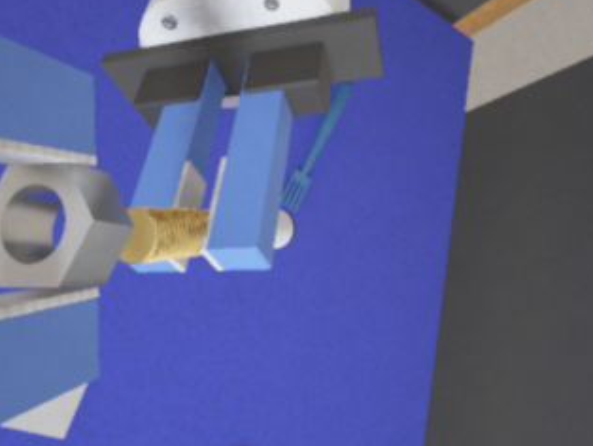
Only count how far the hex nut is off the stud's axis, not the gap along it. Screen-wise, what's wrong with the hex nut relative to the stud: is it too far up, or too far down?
It's too far up on the screen.
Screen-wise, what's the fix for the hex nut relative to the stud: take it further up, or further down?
Take it further down on the screen.
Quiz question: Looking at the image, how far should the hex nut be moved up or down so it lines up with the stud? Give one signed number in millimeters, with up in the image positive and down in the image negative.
-1.4 mm
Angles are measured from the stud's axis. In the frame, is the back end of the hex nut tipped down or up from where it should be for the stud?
up
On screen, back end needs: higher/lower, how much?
Lower, 7°
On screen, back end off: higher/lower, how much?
Higher, 7°
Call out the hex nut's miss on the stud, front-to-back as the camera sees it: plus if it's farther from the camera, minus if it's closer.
+0.8 mm
